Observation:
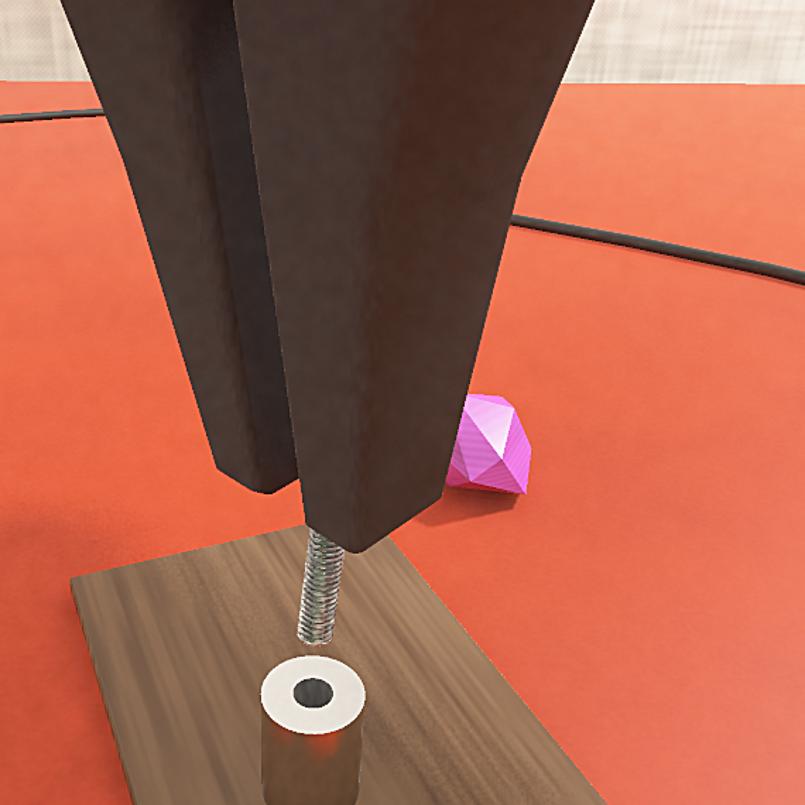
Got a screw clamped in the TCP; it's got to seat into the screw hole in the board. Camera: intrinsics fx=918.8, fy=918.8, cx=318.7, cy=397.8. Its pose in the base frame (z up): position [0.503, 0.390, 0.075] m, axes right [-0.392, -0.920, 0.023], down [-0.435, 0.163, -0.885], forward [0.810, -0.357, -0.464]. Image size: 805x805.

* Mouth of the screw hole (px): [313, 693]
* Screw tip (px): [314, 635]
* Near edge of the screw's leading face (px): [314, 647]
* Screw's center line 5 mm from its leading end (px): [321, 584]
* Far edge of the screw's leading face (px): [314, 623]
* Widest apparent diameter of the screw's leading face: 37 px
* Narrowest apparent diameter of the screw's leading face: 23 px
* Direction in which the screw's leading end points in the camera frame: [-0.11, 0.91, 0.40]
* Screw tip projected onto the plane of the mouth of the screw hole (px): [312, 712]

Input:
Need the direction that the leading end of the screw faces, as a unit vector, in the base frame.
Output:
[-0.03, 0.11, -0.99]

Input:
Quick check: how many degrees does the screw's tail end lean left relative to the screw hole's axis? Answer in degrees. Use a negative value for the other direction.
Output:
-5

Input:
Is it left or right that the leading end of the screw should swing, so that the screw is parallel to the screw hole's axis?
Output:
Right

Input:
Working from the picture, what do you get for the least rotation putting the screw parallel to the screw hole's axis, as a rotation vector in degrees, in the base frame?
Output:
[-6, -2, 0]

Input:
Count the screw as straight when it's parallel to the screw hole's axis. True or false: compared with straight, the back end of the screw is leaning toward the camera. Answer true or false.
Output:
false

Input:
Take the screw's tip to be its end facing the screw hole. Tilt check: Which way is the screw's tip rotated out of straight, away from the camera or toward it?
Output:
The tip is rotated 4° toward the camera.

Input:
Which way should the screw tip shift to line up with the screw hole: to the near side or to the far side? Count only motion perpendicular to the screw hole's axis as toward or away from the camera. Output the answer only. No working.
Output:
Far side

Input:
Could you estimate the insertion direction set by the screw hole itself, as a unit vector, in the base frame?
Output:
[0.00, 0.00, -1.00]

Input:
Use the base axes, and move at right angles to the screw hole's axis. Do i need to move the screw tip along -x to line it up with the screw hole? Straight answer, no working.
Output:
No
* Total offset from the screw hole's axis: 2.3 mm
